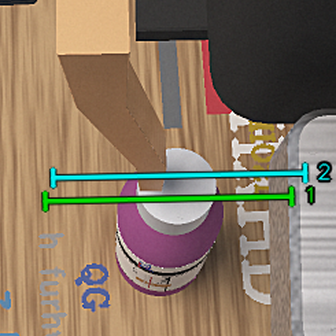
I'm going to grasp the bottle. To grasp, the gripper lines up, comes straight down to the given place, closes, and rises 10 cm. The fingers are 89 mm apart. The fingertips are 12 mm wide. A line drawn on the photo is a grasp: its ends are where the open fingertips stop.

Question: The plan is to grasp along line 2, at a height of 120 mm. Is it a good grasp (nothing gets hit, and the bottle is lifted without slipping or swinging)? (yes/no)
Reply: no
